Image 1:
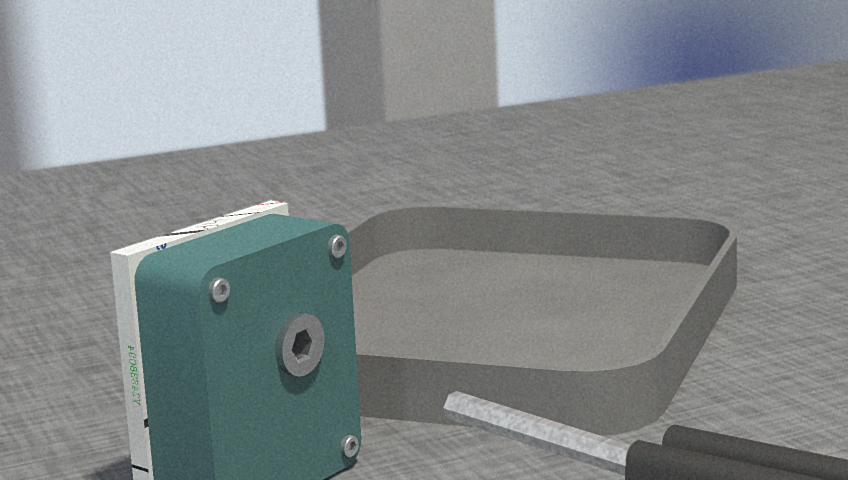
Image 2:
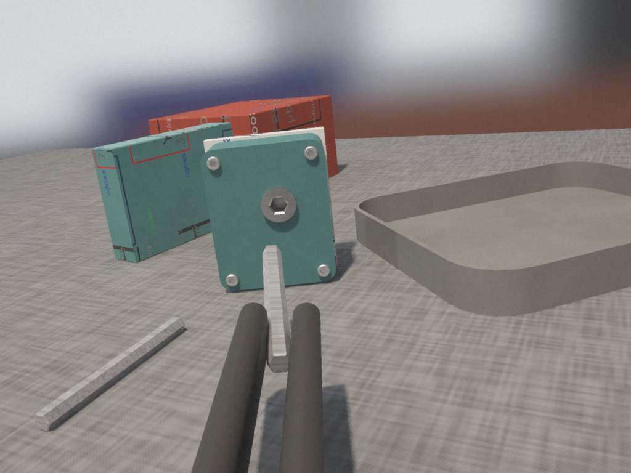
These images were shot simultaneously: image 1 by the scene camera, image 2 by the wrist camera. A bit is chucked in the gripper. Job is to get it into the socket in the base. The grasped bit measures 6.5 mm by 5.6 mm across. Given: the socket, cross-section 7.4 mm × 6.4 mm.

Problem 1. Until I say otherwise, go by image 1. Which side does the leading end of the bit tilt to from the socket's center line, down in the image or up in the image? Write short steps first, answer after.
Leading end at (449, 404)
30 mm back along its center line: (568, 441)
If it were straight, that would be at (564, 431)
The difference has a component of 9.6 px down in the image
At about 4.76 px/mm, that's 9.6 / 4.76 = 2.0 mm
Its tail end leans asin(2.0 / 30) = 4° that way, so its leading end points up in the image
So: Up
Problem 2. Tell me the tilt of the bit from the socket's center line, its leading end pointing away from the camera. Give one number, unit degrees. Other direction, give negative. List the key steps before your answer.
If it were straight, the bit would be seen about 55° from end-on
It's seen about 62° from end-on
Its tail end leans 62 - 55 = 7° farther from the camera, so its leading end points closer to the camera
So: -7
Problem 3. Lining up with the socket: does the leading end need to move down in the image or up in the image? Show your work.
Leading end at (449, 404), socket at (303, 345)
Gap along the axis ≈ 44.0 mm
Pushed straight in, it lands at (301, 369)
Its miss has a component of 24.0 px down in the image
Scale that way ≈ 4.22 px/mm
Offset = 24.0 / 4.22 = 5.7 mm
So: Up
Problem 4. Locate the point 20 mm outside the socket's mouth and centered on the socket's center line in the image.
(368, 359)
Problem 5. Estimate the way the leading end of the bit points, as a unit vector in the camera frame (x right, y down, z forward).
[-0.83, -0.21, 0.51]
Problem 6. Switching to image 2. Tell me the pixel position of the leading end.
(271, 252)
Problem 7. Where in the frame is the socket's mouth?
(278, 205)
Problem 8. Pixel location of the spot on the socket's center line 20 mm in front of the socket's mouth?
(276, 218)
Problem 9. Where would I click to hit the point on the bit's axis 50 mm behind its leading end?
(277, 328)
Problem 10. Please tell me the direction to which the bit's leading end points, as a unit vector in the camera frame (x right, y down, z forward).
[-0.10, -0.40, 0.91]
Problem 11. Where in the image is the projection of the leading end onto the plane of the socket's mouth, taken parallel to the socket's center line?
(277, 218)
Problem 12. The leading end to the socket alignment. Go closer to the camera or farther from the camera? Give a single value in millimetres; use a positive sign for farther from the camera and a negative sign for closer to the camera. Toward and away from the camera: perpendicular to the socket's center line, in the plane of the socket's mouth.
-5.8
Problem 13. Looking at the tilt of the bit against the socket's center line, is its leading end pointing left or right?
Left
